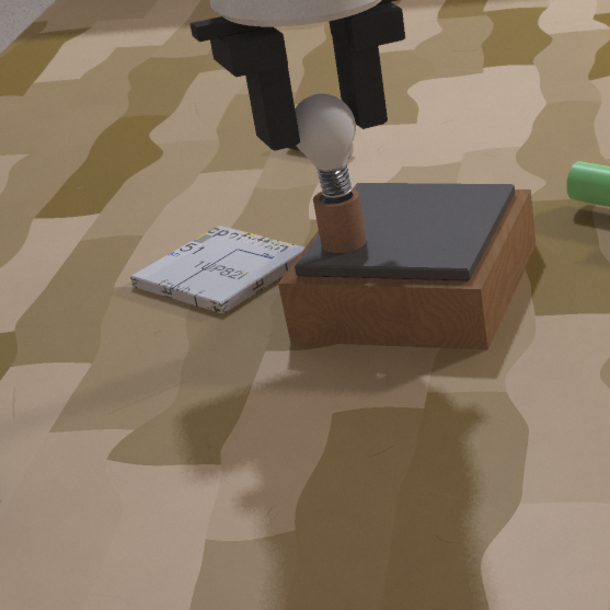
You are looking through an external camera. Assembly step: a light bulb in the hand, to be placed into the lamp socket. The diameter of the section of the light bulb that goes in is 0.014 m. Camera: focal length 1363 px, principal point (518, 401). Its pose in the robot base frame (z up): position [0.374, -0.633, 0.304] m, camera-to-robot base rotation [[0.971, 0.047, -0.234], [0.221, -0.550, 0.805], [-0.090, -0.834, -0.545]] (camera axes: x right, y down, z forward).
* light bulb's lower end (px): (337, 191)
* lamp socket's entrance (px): (335, 196)
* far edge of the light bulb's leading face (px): (336, 184)
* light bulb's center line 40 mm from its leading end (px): (318, 107)
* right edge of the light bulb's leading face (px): (352, 188)
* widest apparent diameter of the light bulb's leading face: 30 px
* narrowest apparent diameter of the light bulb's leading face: 13 px
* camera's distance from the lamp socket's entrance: 61.5 cm
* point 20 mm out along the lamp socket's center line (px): (328, 154)
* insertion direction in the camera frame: [0.09, 0.83, 0.54]
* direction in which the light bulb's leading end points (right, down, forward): [0.12, 0.80, 0.58]
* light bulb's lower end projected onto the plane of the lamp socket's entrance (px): (338, 195)
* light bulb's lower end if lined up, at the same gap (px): (335, 192)
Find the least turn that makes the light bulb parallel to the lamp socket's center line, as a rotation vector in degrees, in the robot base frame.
[-3, 1, 0]
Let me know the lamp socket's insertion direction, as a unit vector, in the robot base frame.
[0.00, 0.00, -1.00]
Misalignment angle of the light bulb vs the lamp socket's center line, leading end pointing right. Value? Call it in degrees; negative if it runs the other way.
2
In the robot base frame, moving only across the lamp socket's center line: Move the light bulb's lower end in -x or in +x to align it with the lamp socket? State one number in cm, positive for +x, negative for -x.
-0.05
